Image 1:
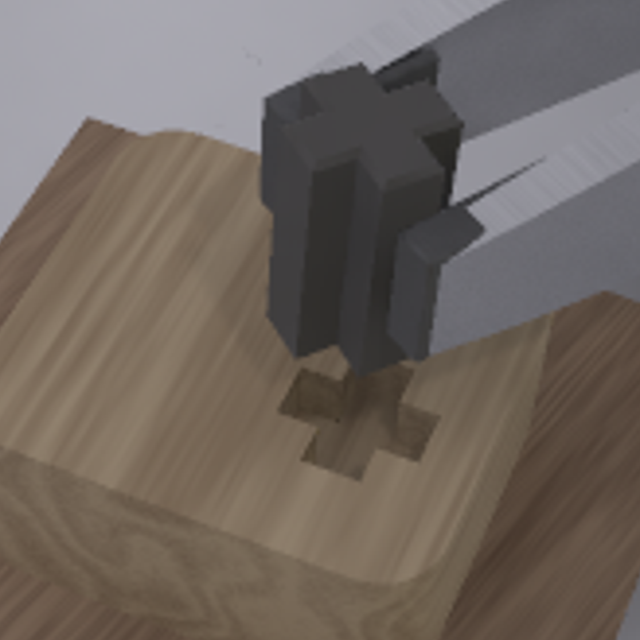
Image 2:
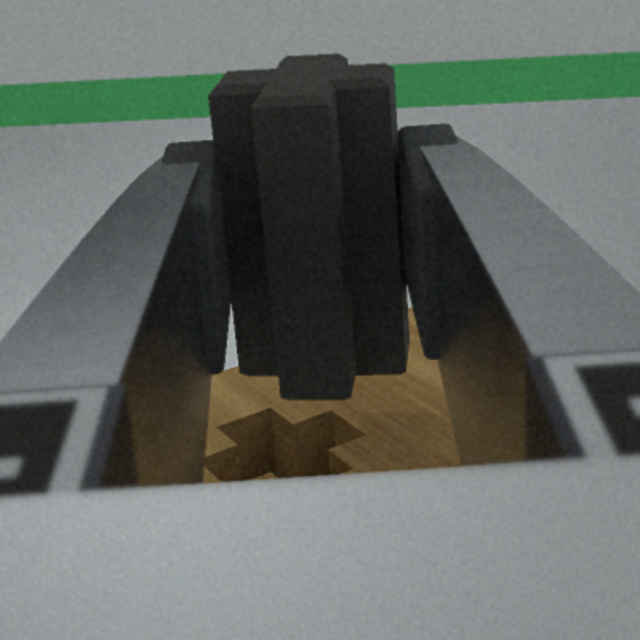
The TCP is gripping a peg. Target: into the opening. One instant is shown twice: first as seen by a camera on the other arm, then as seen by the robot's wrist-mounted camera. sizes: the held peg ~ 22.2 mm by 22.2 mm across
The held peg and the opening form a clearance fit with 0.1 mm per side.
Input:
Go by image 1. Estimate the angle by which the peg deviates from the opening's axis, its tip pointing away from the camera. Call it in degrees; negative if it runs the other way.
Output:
-1
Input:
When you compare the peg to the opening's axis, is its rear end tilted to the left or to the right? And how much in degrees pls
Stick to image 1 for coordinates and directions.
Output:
1° right
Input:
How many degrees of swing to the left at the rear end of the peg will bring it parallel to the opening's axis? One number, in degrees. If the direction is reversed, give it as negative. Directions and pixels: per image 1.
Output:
1
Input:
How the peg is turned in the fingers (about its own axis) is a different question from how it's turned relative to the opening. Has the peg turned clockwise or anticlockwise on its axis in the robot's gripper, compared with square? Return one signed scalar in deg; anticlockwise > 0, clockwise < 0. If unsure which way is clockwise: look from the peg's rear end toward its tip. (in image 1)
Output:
-9
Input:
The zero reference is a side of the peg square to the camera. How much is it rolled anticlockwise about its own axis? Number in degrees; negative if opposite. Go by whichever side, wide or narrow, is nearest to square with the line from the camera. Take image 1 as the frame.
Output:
34
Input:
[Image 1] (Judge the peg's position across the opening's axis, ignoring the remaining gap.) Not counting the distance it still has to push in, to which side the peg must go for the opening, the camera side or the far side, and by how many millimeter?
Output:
To the camera side, 7.1 mm.
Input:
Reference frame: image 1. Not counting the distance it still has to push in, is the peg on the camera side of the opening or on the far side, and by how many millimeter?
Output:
On the far side, 7.1 mm.
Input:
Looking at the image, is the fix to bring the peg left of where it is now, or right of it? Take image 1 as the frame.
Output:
The fix is to bring it right.
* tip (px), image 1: (348, 316)
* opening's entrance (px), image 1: (358, 414)
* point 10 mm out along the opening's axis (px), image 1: (362, 373)
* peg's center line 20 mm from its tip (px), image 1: (360, 223)
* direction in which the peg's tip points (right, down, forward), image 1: [-0.12, 0.63, 0.77]
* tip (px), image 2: (326, 363)
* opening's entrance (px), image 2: (282, 447)
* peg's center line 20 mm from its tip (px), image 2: (314, 225)
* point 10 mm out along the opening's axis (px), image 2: (276, 383)
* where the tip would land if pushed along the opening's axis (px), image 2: (333, 453)
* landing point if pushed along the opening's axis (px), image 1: (344, 374)
